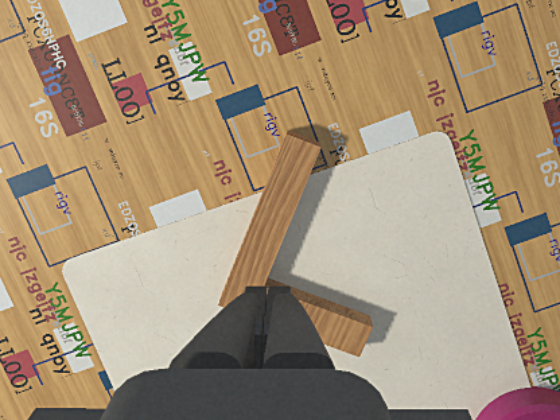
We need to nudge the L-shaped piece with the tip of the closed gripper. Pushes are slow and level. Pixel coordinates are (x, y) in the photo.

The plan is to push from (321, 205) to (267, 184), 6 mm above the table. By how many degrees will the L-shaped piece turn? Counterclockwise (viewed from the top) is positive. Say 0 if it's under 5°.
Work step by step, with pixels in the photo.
In the photo, it goes mostly left.
The center of mass is at (285, 260).
The push's line passes above the center of mass.
Pushing left, above the center of mass, turns it counterclockwise.
Answer: 22
